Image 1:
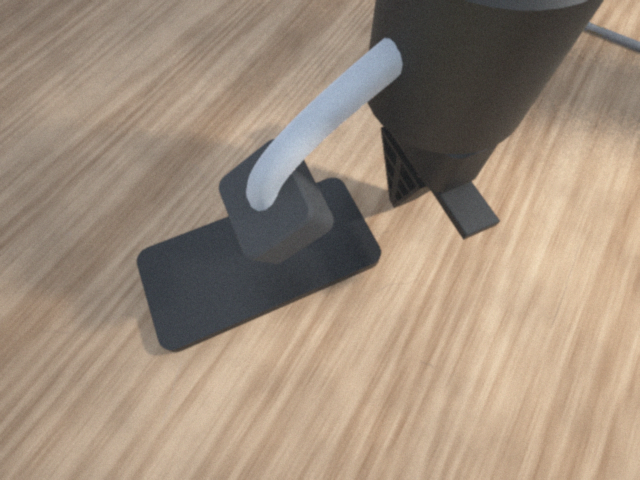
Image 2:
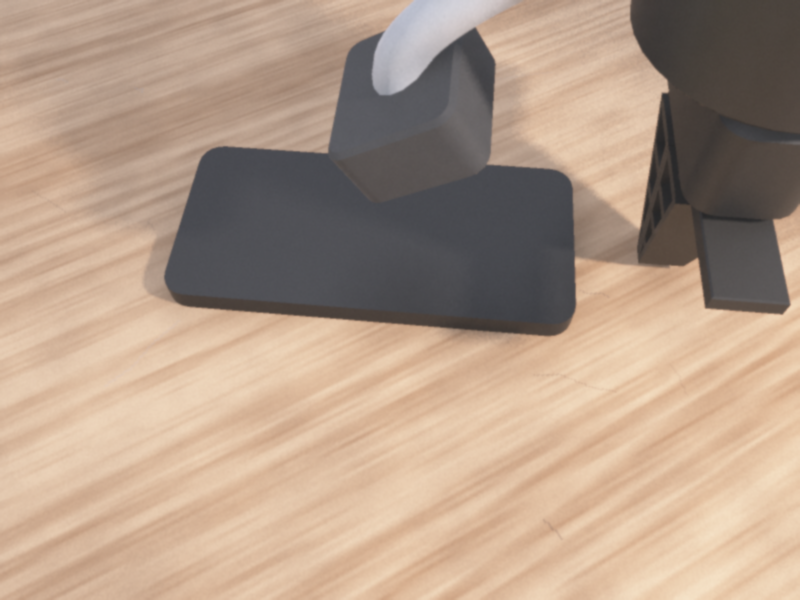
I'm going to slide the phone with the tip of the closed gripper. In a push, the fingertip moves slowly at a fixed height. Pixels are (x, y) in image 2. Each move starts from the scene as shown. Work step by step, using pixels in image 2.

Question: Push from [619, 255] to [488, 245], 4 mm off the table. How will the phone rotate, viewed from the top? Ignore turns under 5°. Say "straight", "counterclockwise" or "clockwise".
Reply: Center of mass: [376, 235]
The line of the push goes through the center of mass.
That leaves almost no lever to turn it.
Answer: straight

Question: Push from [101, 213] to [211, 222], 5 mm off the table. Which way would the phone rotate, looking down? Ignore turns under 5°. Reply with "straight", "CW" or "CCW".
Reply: Center of mass: [376, 235]
The line of the push goes through the center of mass.
That leaves almost no lever to turn it.
Answer: straight

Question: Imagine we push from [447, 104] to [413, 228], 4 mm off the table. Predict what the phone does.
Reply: Center of mass: [376, 235]
Looking along the push, its line passes 13 mm left of the center of mass.
Pushing on the left turns it clockwise.
Answer: It slides, and turns clockwise by about 10° (seen from above).
